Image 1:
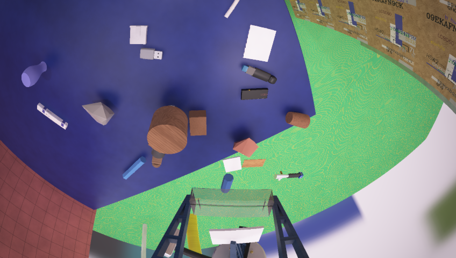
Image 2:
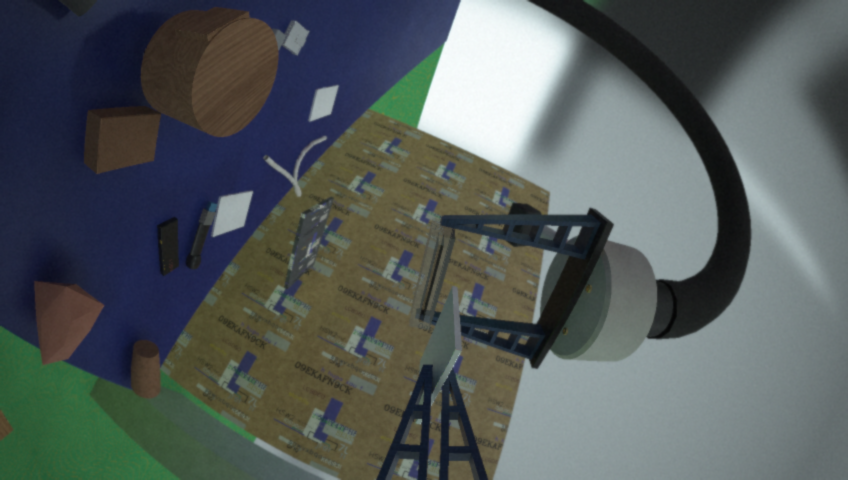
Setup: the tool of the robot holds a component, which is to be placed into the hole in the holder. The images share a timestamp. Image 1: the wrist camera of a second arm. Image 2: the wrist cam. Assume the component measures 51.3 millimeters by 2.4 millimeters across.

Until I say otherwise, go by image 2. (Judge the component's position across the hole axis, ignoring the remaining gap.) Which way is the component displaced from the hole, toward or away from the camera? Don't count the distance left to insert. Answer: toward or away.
away
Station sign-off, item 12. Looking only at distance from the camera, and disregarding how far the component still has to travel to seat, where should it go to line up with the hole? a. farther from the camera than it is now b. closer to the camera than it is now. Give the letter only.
b
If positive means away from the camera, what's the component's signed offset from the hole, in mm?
+6 mm
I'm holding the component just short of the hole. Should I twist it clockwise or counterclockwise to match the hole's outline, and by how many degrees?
Counterclockwise, 5 degrees.
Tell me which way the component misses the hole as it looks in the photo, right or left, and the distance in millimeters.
Right, 5 millimeters
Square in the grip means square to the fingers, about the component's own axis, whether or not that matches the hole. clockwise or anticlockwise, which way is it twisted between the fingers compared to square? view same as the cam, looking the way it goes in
clockwise
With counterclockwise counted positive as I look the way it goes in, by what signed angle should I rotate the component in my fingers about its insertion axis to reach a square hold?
17°
